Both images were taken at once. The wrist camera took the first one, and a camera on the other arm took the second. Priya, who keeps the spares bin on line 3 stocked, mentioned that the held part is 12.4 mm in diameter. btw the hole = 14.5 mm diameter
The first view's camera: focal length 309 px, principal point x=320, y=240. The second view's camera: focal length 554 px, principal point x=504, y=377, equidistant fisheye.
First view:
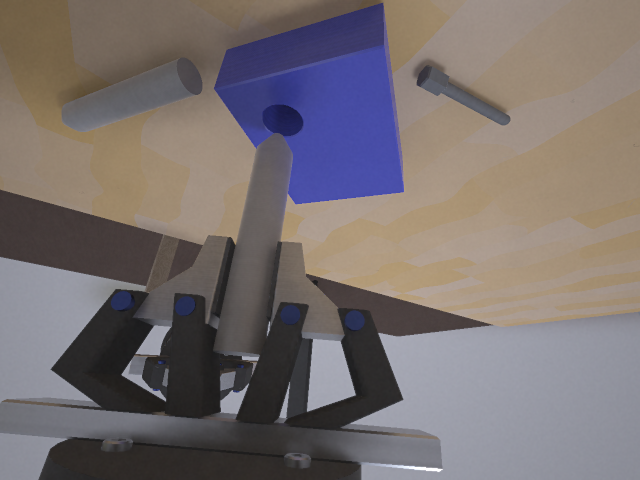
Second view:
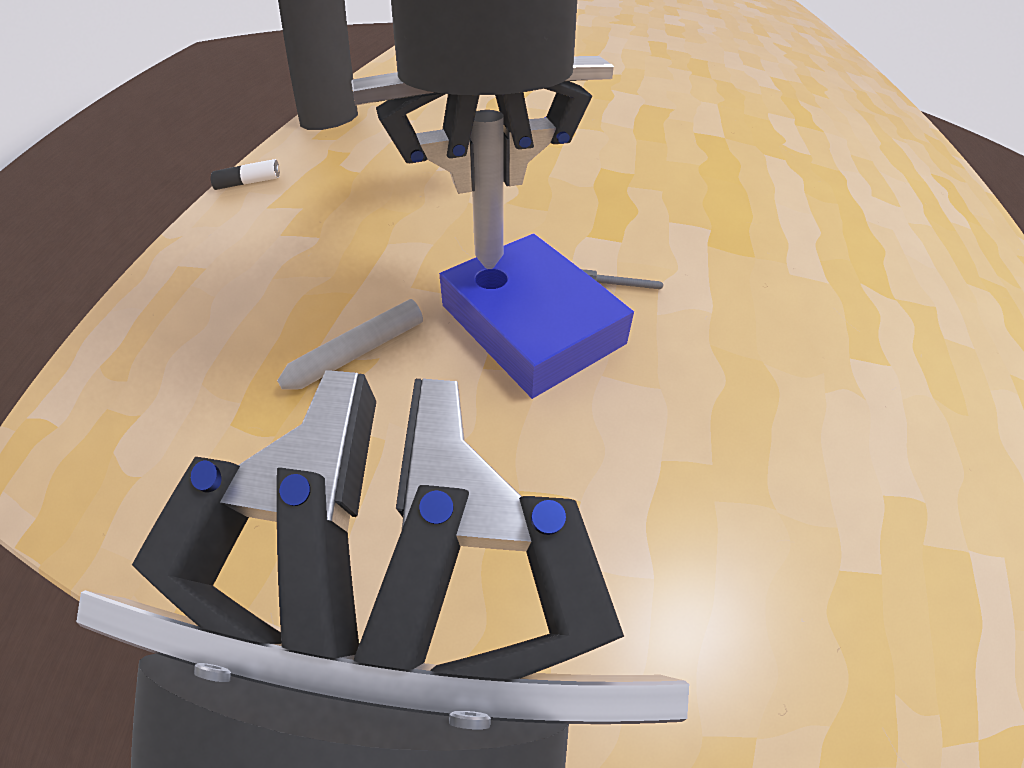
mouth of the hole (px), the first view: x=282, y=122
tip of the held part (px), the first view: x=277, y=137
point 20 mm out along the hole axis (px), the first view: x=274, y=166
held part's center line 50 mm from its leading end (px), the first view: x=253, y=274
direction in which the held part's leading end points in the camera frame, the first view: [0.08, -0.90, 0.43]
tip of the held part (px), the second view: x=489, y=266
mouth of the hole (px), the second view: x=491, y=278
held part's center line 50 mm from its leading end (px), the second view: x=487, y=164
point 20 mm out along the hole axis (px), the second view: x=490, y=241
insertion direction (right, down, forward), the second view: [0.00, 0.65, 0.76]
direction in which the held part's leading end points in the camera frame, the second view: [0.00, 0.65, 0.76]
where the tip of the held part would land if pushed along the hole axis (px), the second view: x=489, y=278
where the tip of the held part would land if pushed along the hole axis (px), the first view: x=280, y=122
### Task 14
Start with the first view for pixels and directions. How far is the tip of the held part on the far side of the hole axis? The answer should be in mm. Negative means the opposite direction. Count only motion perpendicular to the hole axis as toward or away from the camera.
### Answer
+0.4
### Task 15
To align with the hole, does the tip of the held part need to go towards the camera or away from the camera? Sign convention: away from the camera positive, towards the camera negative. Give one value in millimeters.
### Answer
-0.4
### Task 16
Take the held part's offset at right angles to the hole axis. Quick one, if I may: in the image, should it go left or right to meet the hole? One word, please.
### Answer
right
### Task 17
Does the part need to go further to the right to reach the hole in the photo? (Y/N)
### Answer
Y
